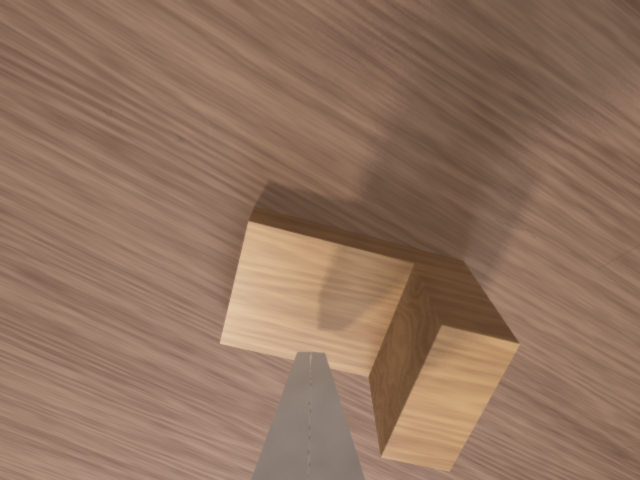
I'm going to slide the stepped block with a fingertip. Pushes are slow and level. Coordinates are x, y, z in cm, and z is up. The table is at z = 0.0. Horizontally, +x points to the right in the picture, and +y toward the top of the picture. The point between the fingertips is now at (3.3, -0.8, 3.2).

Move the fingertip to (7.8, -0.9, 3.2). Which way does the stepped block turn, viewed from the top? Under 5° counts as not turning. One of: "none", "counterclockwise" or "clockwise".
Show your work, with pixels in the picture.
The push goes from (310, 367) to (437, 369).
In the picture, it goes mostly right.
The center of mass is at (376, 325). Projected to the push's height, it's at (381, 347).
The push's line passes below the center of mass.
Pushing right, below the center of mass, turns it counterclockwise.
Answer: counterclockwise

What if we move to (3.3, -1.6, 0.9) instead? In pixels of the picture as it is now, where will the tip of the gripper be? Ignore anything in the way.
(311, 347)
